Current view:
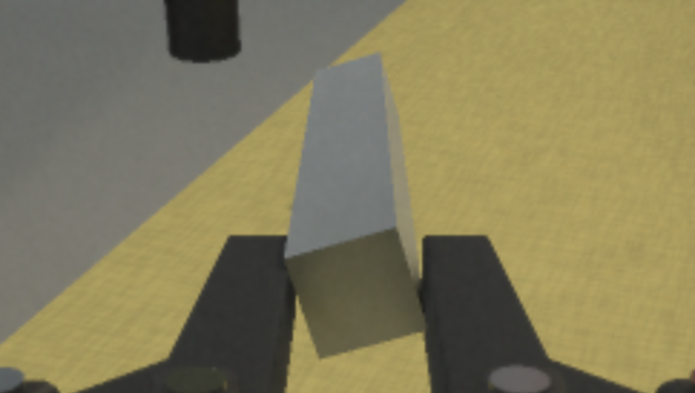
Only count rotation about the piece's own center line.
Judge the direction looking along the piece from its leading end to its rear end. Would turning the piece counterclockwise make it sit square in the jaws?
yes
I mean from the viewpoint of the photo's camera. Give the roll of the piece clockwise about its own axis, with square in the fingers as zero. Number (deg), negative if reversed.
-16.7
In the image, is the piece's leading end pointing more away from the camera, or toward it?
away
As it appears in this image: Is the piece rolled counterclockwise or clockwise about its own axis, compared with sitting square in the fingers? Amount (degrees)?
16.7° counterclockwise
